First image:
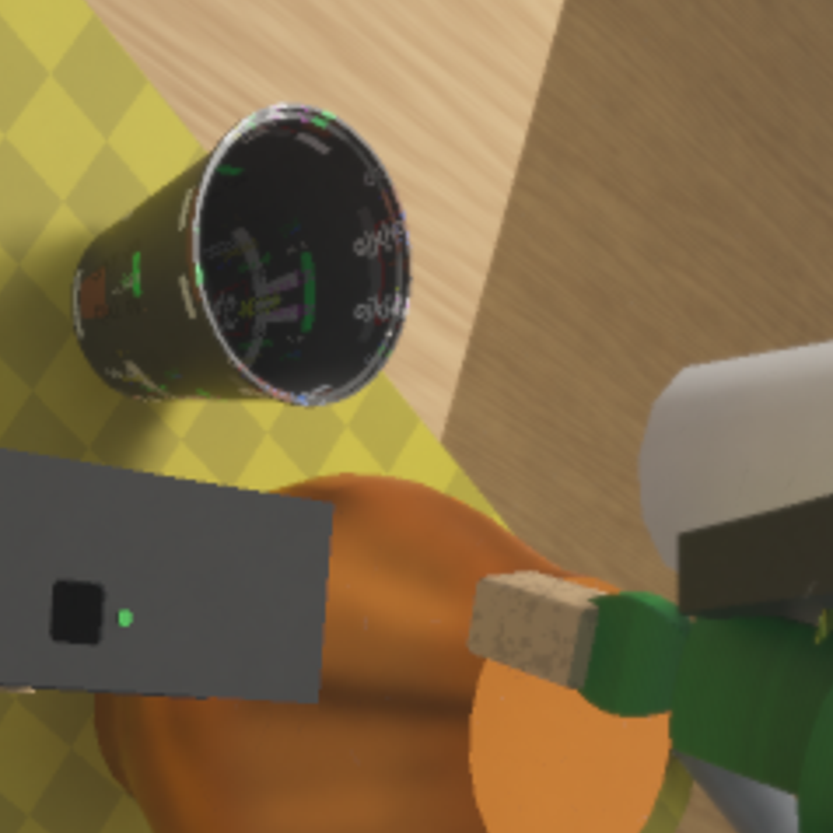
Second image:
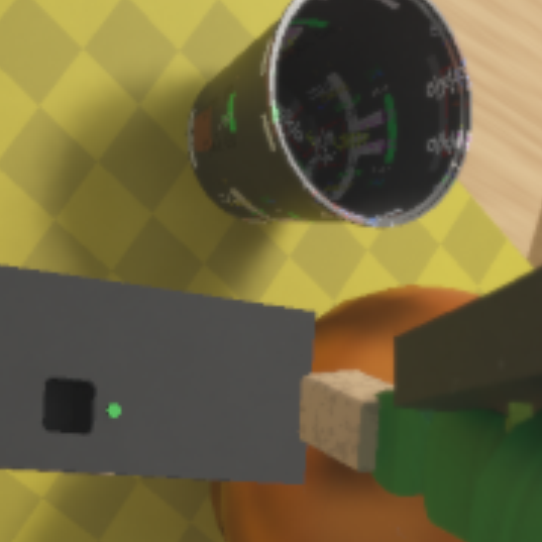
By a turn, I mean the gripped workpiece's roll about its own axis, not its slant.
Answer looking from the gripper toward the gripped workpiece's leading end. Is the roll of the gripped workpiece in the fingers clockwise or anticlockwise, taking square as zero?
Anticlockwise
